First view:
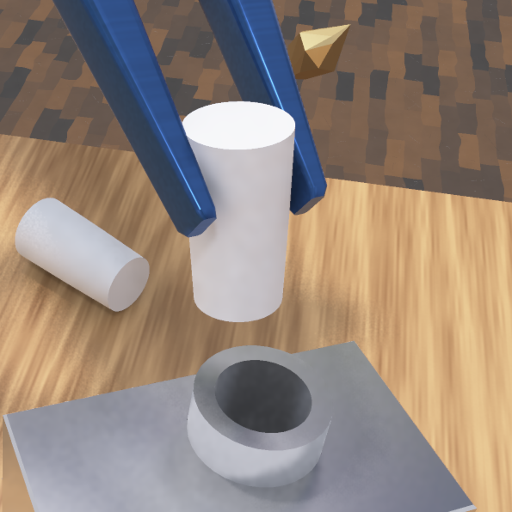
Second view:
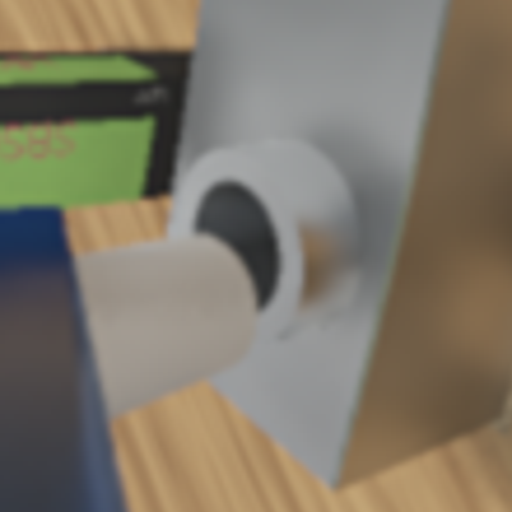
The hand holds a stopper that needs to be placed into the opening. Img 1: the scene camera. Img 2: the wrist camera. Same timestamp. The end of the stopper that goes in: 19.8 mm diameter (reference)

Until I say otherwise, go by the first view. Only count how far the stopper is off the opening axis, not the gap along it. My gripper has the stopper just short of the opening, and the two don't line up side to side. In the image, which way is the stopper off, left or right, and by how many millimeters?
Left, 9.3 mm
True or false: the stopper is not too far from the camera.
False
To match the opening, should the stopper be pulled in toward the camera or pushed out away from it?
Pulled in
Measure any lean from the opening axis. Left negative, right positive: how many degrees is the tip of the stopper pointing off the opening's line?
9°
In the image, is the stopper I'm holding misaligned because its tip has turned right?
Yes
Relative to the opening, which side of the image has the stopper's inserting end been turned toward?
Right
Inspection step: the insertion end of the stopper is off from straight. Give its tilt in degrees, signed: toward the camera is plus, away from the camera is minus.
5°
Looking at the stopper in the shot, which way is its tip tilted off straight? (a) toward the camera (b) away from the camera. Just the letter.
a
